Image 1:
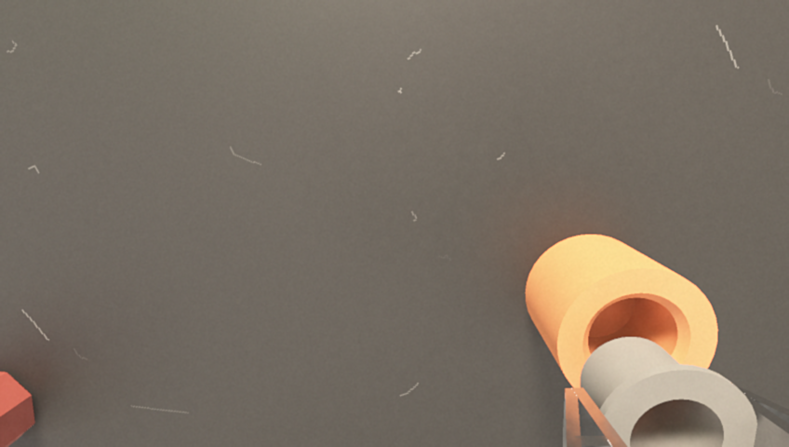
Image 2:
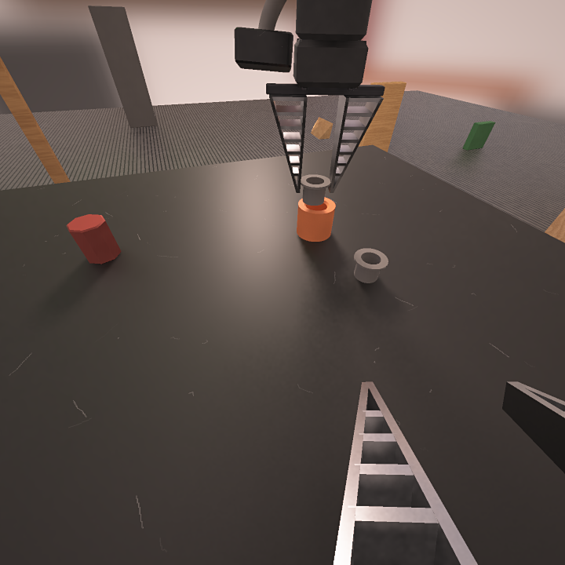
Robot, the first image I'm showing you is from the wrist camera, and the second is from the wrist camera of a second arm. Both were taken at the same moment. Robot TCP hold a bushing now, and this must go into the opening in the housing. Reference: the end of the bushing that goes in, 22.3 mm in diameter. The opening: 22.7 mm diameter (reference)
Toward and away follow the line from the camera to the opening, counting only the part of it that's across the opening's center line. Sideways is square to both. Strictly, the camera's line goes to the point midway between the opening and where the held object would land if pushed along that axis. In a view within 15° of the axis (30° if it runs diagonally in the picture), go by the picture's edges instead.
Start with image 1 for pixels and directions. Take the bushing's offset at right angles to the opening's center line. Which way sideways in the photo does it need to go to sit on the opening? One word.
right

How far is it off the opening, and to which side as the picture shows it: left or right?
7.8 mm to the left

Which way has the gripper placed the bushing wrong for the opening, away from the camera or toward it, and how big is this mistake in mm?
Away from the camera, 0.9 mm.

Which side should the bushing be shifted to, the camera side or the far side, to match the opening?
The camera side, 0.9 mm.

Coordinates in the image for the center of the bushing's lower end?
[627, 379]

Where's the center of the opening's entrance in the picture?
[636, 342]

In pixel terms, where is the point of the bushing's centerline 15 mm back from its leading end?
[660, 420]

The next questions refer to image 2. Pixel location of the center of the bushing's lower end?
[313, 200]

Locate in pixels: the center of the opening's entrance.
[316, 204]

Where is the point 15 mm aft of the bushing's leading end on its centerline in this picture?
[314, 186]

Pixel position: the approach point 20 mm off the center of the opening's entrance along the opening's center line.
[318, 186]

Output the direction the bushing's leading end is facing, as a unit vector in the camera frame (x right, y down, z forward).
[-0.02, 0.72, 0.70]

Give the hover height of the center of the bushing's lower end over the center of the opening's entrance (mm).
7.5

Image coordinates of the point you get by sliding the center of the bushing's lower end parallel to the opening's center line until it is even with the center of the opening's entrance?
[312, 207]

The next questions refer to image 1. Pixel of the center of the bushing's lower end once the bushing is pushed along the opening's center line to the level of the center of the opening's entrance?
[613, 362]

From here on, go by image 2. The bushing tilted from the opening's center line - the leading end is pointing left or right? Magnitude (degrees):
0 deg
